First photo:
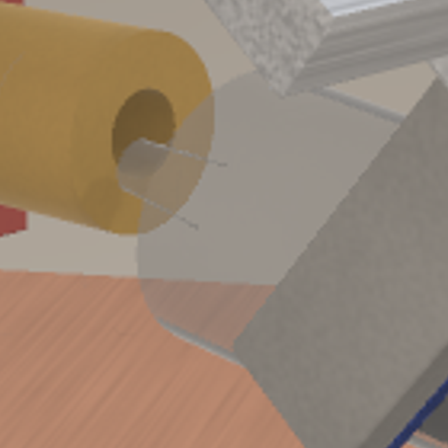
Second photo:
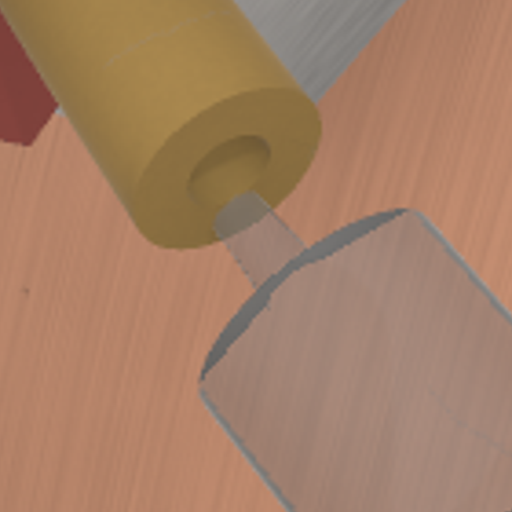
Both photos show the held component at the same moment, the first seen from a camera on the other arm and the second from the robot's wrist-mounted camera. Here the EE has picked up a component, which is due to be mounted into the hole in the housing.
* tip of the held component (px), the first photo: [136, 165]
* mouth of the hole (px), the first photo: [143, 133]
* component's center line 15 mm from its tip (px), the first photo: [266, 219]
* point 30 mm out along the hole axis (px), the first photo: [418, 193]
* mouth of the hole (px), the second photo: [229, 171]
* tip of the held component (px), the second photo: [236, 211]
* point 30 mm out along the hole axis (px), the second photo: [427, 446]
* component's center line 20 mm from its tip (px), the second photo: [379, 388]
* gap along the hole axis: 0.002 m
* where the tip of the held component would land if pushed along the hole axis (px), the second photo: [226, 198]
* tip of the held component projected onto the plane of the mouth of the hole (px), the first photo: [121, 162]
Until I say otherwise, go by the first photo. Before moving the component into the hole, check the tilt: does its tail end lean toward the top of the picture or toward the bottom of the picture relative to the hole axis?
down
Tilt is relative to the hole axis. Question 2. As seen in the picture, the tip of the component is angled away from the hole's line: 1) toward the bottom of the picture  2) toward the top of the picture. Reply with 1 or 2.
2
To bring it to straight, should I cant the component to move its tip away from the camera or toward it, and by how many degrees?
Tip away from the camera, 2°
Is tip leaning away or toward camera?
toward
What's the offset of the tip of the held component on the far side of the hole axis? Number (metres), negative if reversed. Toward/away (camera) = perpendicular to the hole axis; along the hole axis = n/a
-0.002
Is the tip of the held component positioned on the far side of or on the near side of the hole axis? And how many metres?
near side, 0.002 m
